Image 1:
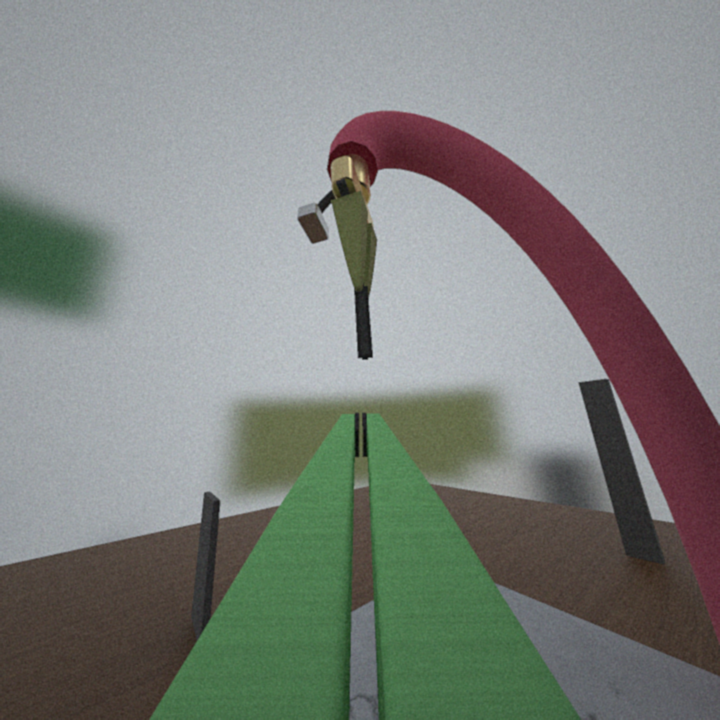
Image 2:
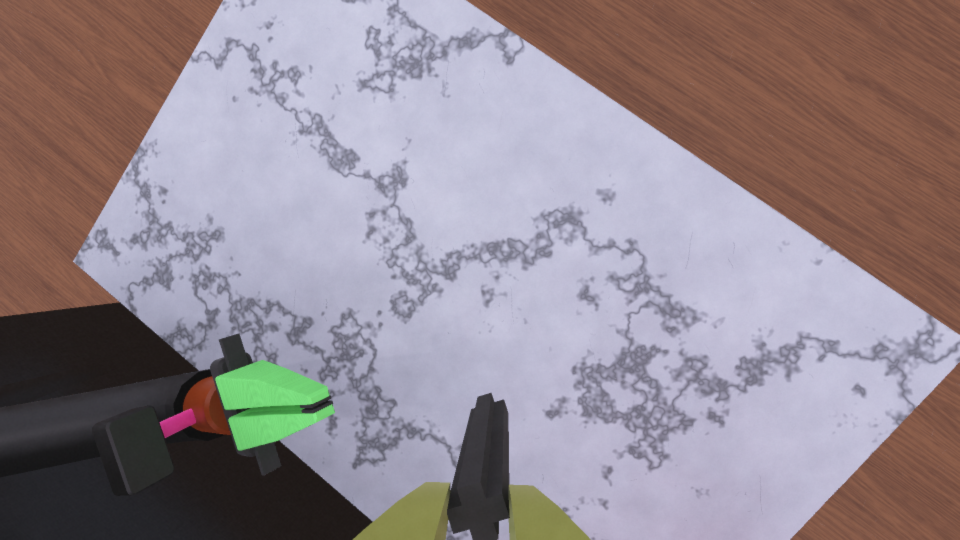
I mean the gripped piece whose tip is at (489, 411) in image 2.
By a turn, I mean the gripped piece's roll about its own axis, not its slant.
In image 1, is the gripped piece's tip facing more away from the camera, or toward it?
toward
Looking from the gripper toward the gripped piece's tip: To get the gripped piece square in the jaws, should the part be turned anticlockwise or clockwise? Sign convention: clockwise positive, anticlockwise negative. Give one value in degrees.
+19
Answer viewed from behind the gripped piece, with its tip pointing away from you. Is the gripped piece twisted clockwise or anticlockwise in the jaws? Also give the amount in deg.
19 degrees anticlockwise
